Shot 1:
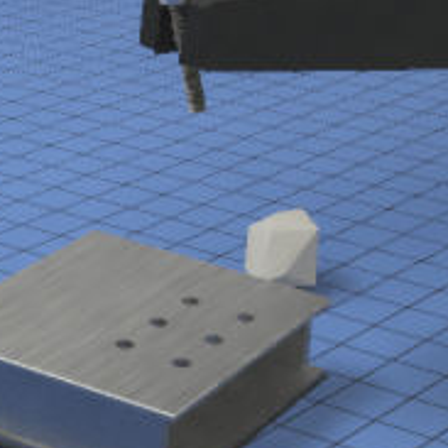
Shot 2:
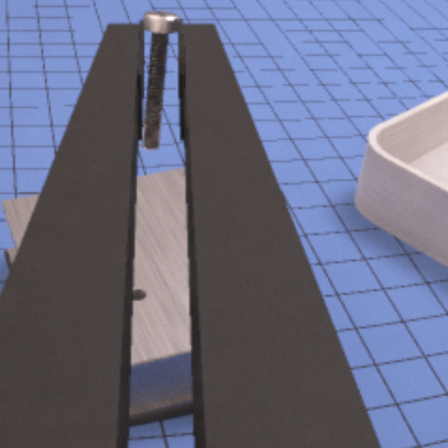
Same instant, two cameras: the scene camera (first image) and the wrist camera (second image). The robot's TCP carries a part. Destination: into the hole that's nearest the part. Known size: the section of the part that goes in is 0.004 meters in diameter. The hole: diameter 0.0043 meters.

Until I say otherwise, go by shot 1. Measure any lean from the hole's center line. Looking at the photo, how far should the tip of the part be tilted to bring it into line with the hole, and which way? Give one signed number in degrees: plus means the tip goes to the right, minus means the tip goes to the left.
-14°
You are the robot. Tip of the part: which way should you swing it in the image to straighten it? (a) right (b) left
b
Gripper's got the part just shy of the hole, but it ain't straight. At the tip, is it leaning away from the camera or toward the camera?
Away
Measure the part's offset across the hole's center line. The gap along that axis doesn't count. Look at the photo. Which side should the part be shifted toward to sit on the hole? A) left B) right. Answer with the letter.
B
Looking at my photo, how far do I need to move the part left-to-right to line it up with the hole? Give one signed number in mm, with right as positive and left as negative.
+1.6 mm
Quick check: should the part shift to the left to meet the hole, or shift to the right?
It should shift to the right.
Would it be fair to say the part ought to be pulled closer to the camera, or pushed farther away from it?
pulled
